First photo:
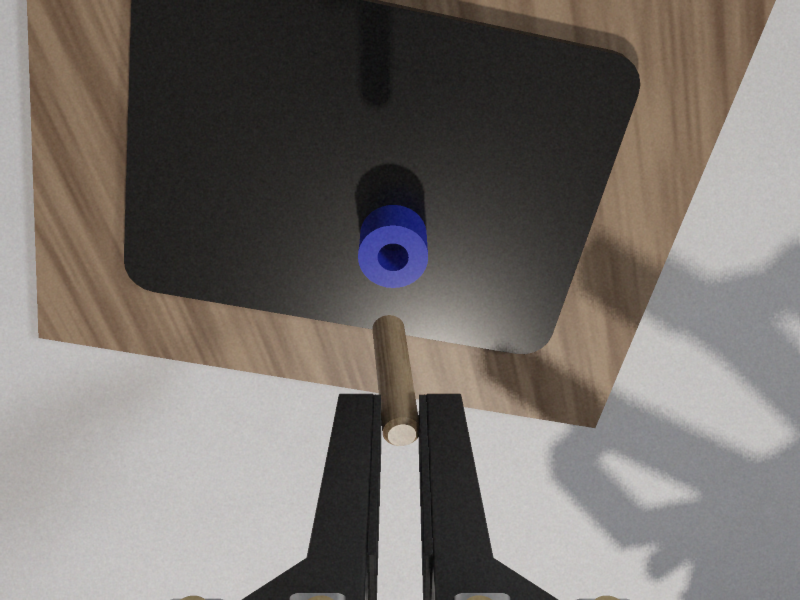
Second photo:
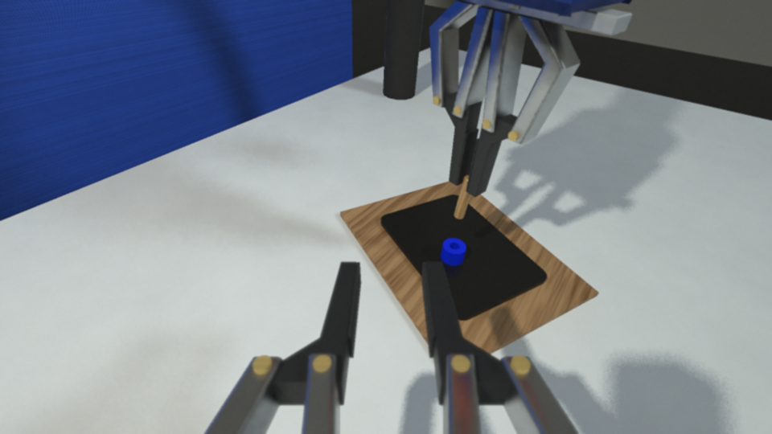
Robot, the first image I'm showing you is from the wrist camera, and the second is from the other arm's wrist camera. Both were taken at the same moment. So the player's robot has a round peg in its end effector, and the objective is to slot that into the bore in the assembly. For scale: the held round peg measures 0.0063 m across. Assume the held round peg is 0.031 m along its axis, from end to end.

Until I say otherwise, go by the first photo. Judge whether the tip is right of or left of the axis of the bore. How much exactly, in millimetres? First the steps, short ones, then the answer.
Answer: Tip at (388, 326), bore at (393, 257)
Gap along the axis ≈ 26.0 mm
Pushed straight in, it lands at (389, 263)
Its miss has a component of 3.4 px left
Scale that way ≈ 4.49 px/mm
Offset = 3.4 / 4.49 = 0.8 mm
Answer: 0.8 mm left
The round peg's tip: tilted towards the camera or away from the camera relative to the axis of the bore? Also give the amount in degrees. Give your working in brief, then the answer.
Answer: If it were straight, the round peg would be seen about 33° from end-on
It's seen about 35° from end-on
Its tail end leans 35 - 33 = 2° away from the camera, so its tip points towards the camera
Answer: 2° towards
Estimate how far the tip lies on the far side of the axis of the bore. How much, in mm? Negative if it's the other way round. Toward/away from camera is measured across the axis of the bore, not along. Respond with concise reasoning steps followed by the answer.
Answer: The first photo: tip at (388, 326), bore at (393, 257)
The second photo: tip at (458, 216), bore at (454, 245)
Let g be the gap along the axis, d the offset away from the first photo's camera, and s the offset to the right in the first photo
s ≈ -0.8 mm
In the first photo it looks 13.4 mm out along the axis: 0.46 g + 0.89 d = 13.4
In the second photo it looks 18.7 mm out along the axis: 0.74 g - 0.55 d - 0.38 s = 18.7
Solving: g = 26.0 mm, d = 1.6 mm
Answer: +1.6
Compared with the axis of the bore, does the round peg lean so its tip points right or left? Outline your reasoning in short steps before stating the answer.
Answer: Tip at (388, 326)
30 mm back along its center line: (401, 430)
If it were straight, that would be at (385, 425)
The difference has a component of 15.9 px right
At about 6.14 px/mm, that's 15.9 / 6.14 = 2.6 mm
Its tail end leans asin(2.6 / 30) = 5° that way, so its tip points left
Answer: left
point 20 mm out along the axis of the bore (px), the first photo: (392, 303)
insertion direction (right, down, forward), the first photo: [0.00, -0.51, 0.86]
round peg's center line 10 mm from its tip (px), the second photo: (462, 204)
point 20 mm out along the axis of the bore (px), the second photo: (459, 223)
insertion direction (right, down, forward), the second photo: [-0.05, 0.77, 0.63]
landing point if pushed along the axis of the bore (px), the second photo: (452, 246)
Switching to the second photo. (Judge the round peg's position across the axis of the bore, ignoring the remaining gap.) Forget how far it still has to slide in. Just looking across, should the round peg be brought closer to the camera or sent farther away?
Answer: farther away
